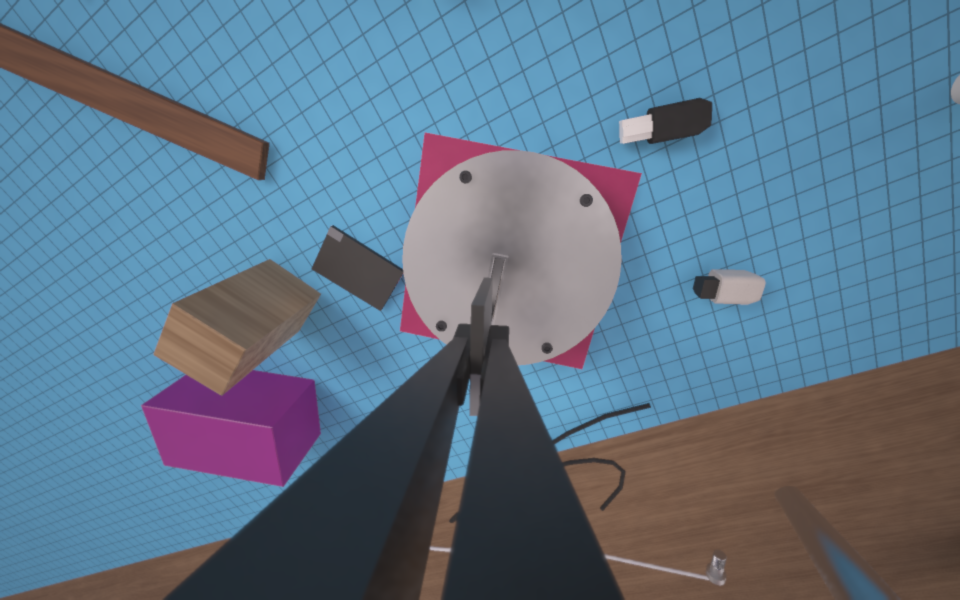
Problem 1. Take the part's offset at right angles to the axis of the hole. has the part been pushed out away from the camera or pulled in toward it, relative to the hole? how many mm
pushed out away from the camera, 1.7 mm

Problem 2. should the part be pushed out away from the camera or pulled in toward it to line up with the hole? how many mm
pulled in toward the camera, 1.7 mm

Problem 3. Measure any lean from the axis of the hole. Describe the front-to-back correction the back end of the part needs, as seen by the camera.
Leaning away from the camera

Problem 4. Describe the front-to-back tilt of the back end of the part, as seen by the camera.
Leaning toward the camera

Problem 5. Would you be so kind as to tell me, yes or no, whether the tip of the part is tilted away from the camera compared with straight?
Yes

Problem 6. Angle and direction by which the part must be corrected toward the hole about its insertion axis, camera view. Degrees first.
9.8° clockwise

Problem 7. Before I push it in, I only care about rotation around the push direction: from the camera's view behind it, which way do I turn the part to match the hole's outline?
Clockwise

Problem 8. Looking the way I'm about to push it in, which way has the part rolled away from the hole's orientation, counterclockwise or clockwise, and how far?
Counterclockwise, 9.8°.
